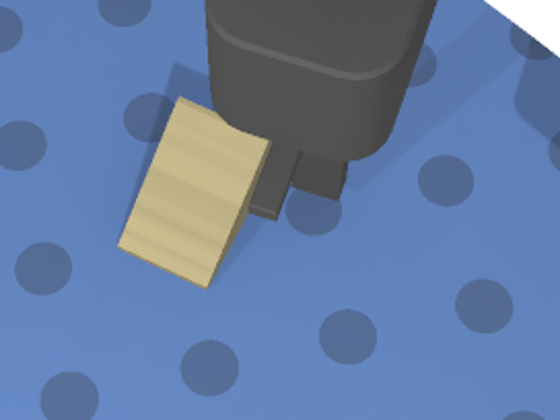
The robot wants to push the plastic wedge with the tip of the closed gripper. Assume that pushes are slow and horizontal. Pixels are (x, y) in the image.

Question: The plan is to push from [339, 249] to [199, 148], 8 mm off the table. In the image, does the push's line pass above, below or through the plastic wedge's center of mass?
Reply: Above it

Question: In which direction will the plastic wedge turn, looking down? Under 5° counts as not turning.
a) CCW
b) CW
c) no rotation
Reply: a
